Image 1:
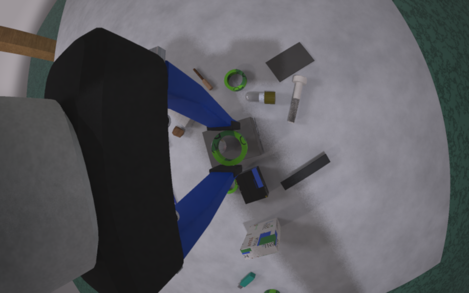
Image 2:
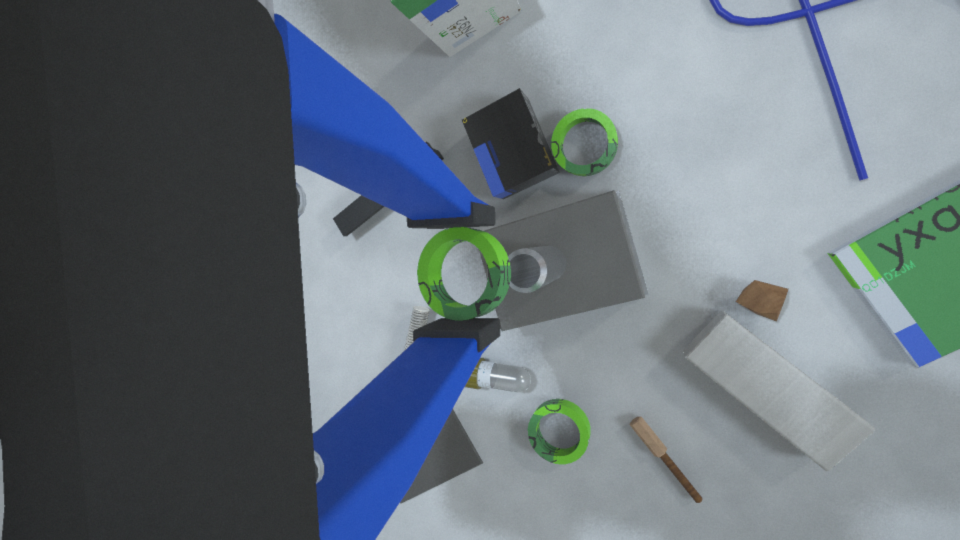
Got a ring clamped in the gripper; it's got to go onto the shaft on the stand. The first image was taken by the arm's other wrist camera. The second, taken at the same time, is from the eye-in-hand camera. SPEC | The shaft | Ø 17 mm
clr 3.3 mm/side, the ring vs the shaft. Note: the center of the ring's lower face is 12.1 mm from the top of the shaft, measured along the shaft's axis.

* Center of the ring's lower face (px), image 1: [230, 147]
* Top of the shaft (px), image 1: [218, 146]
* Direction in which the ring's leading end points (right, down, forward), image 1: [0.15, -0.12, 0.98]
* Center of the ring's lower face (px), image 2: [469, 273]
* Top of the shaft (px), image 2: [523, 271]
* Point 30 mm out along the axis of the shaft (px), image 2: [501, 277]
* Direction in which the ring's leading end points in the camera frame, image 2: [0.42, -0.01, 0.91]
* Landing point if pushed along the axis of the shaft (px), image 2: [480, 270]
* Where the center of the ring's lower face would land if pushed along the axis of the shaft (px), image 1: [234, 146]
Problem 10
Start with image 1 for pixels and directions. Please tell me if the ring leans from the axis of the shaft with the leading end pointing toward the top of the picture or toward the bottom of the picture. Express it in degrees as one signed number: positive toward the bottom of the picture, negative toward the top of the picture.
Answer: -5
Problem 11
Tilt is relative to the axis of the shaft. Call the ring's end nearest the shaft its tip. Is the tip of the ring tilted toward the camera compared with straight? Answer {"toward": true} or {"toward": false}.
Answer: {"toward": false}
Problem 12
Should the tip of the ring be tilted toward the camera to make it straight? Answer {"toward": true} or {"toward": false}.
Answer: {"toward": true}
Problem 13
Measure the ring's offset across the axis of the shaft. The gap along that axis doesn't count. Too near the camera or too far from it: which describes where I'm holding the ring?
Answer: Too near the camera.
